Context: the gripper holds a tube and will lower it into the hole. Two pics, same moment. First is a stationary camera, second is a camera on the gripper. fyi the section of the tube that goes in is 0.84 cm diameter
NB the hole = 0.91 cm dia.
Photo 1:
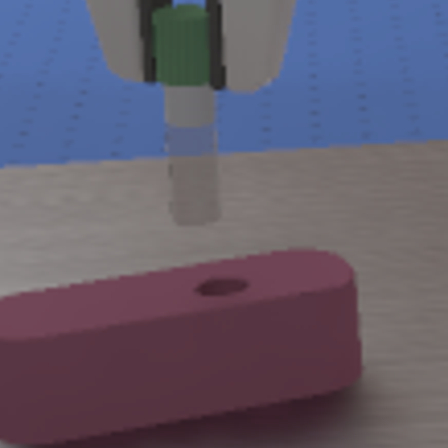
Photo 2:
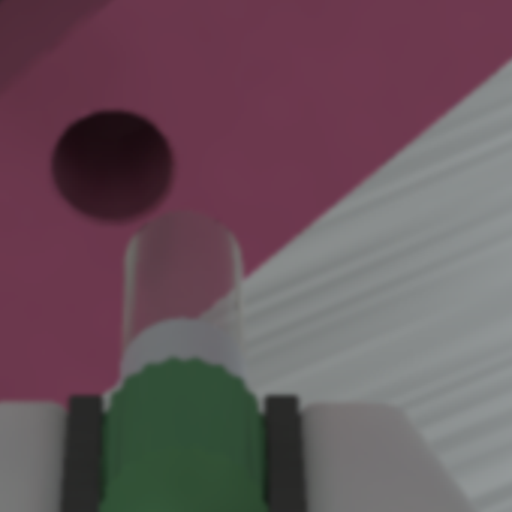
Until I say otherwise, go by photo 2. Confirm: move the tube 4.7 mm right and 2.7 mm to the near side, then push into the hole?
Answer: Not yet. That move goes the wrong way. Swing the tube's back end 2° right, pivoting on its tip. Shift the tube 4.7 mm left and 2.7 mm to the near side. Then push it straight in.
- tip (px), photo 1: (196, 219)
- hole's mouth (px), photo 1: (221, 286)
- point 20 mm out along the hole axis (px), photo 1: (210, 173)
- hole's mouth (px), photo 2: (112, 167)
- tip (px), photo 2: (183, 258)
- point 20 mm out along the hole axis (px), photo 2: (117, 287)
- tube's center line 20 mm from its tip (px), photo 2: (183, 393)
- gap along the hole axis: 10.7 mm
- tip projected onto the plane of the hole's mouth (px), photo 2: (177, 195)
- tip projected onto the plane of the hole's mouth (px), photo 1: (202, 279)
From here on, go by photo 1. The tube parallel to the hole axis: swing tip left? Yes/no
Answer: no
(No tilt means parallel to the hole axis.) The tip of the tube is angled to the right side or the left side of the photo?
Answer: It is angled to the left side.
